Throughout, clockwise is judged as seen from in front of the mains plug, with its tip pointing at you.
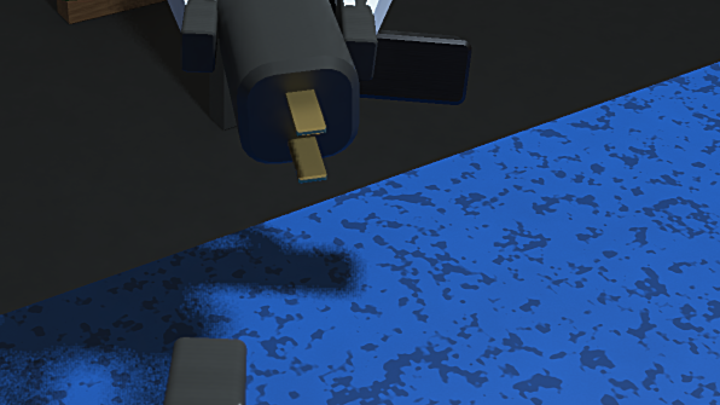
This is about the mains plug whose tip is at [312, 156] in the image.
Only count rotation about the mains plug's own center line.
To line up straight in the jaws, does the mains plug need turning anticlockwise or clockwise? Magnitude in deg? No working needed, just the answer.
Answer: Clockwise, 5.8 degrees
